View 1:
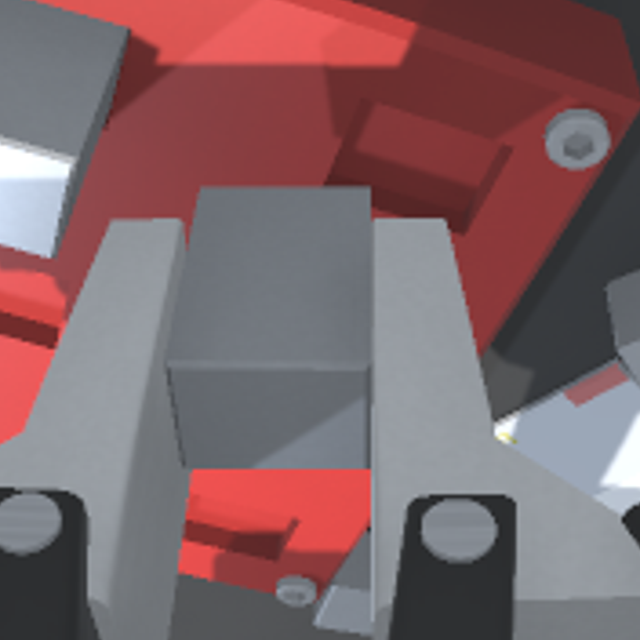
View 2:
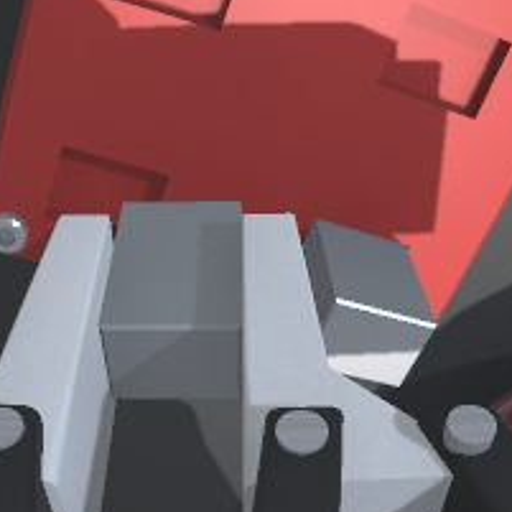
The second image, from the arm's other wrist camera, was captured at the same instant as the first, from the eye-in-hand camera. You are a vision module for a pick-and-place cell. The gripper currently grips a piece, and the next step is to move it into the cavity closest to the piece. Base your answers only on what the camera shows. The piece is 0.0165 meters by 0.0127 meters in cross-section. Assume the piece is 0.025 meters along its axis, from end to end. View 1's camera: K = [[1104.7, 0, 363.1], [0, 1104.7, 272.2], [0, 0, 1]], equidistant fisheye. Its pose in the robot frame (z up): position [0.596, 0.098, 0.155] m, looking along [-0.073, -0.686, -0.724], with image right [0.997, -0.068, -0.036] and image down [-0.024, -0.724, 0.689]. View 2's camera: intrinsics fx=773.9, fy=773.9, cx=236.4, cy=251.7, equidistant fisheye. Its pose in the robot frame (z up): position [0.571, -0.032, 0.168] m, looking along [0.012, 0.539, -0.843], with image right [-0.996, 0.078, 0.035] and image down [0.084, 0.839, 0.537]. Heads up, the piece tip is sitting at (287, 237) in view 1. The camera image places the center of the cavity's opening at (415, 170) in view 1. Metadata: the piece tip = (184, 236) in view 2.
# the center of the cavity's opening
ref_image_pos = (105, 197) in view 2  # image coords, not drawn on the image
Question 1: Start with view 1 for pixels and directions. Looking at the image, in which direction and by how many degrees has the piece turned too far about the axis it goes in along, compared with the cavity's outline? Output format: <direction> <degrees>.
counterclockwise 20
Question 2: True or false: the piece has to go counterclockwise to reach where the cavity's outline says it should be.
False.
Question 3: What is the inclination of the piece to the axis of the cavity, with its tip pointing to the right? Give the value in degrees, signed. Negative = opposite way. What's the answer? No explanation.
-2
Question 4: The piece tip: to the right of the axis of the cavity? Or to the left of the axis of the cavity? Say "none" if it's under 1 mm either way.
left
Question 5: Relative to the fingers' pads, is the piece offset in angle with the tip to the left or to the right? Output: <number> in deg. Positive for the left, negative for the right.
0
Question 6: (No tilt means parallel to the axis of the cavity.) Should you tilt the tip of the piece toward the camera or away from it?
toward
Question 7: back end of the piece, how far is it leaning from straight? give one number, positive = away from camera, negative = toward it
-6°
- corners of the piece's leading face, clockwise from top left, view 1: (205, 189), (365, 188), (365, 283), (215, 283)
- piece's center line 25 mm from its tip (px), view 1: (271, 417)
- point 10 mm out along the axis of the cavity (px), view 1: (415, 231)
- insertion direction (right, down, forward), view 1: [0.04, -0.69, 0.72]
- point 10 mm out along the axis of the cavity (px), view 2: (97, 230)
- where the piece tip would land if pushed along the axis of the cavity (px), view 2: (185, 197)
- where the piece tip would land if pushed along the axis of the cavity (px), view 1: (297, 164)
